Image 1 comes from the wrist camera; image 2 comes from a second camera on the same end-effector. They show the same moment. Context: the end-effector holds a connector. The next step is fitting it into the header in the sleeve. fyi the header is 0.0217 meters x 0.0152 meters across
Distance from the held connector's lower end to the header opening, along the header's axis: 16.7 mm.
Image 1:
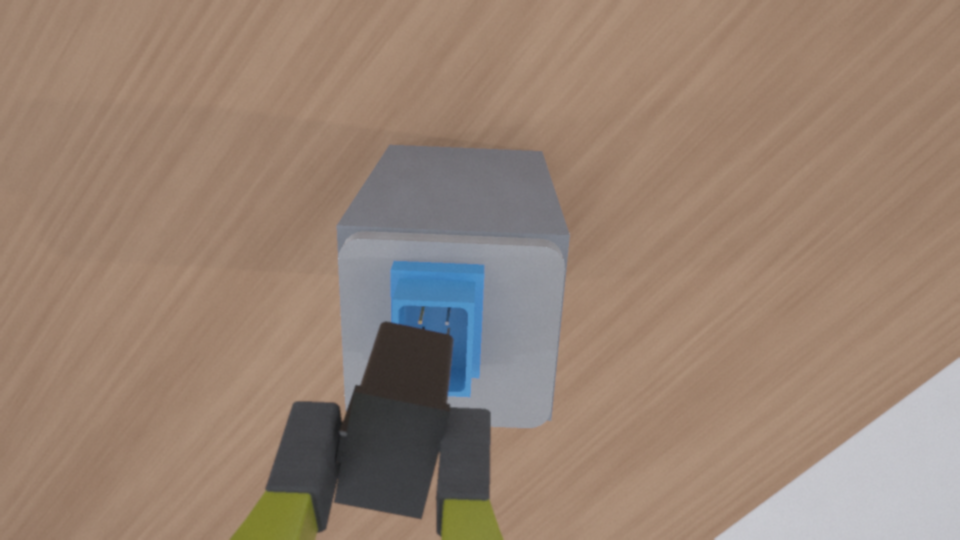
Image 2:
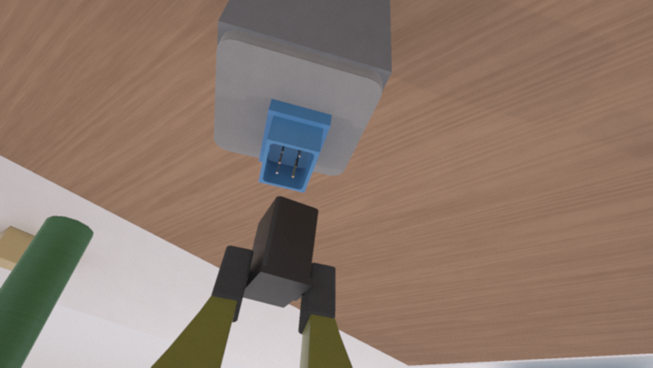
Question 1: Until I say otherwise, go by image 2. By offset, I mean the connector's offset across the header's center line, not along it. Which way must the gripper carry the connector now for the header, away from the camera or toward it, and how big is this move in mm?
Toward the camera, 4.6 mm.
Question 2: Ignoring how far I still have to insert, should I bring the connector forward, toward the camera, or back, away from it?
I should bring it forward.
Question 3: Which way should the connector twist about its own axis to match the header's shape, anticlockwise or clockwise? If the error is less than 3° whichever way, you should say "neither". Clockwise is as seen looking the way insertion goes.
anticlockwise
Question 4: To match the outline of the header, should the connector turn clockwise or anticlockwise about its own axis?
anticlockwise
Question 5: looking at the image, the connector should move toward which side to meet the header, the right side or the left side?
the left side
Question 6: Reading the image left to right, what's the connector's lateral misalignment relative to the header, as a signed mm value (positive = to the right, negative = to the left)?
+3.3 mm
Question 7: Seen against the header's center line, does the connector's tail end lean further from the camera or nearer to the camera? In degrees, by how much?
0°
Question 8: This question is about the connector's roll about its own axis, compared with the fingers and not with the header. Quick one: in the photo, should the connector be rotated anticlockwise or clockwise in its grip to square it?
It should be rotated anticlockwise in its grip.
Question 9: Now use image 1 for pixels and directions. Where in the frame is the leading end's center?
[408, 372]
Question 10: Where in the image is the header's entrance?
[432, 350]
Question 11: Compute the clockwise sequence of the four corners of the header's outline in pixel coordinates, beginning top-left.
[398, 304], [468, 307], [465, 392], [399, 389]
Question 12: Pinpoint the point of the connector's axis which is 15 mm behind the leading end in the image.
[398, 418]
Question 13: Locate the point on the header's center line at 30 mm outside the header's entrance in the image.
[419, 434]
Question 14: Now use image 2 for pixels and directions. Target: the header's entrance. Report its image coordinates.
[287, 168]
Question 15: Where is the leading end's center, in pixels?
[287, 216]
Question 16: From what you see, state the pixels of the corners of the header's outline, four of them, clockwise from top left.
[270, 142], [315, 153], [301, 190], [262, 180]
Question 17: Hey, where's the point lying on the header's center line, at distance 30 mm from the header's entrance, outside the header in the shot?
[271, 244]
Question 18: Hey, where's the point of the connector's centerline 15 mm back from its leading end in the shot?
[279, 257]
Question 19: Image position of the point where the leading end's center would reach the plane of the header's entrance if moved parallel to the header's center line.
[294, 177]
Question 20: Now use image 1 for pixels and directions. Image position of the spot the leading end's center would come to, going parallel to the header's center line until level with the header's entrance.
[416, 332]
